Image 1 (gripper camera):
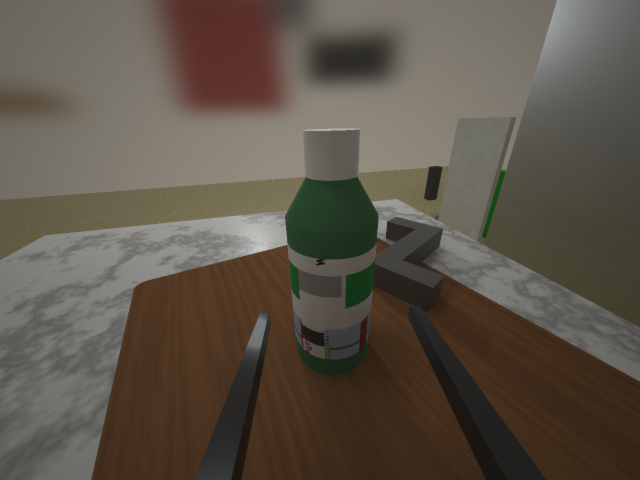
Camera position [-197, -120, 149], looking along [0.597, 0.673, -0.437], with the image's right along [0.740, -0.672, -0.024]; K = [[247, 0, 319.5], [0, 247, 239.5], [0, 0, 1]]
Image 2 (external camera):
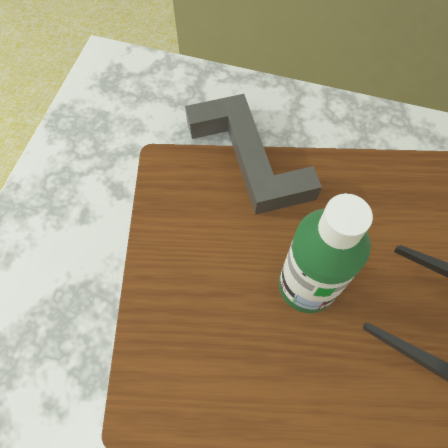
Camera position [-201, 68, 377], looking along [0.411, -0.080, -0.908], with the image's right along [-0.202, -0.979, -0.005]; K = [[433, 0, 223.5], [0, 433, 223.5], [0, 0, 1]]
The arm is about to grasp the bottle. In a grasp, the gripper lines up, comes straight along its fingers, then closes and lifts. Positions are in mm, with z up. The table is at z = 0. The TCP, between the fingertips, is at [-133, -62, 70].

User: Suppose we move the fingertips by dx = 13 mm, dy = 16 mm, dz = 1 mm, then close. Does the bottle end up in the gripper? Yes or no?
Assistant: No

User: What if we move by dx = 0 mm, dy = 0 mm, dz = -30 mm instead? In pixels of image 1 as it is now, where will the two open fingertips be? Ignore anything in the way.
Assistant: [277, 362] and [401, 356]

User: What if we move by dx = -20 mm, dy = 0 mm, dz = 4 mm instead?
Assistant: [225, 333] and [384, 326]

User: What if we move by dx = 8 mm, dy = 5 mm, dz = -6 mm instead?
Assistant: [279, 311] and [405, 306]

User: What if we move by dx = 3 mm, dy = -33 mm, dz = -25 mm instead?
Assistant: [325, 400] and [475, 392]

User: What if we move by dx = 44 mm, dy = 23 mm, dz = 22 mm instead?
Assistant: [310, 230] and [418, 226]

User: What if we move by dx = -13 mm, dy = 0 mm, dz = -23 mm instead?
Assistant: [252, 368] and [387, 362]

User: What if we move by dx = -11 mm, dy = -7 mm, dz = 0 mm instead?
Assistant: [255, 338] and [409, 332]

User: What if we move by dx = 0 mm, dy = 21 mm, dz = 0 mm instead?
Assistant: [248, 295] and [371, 290]
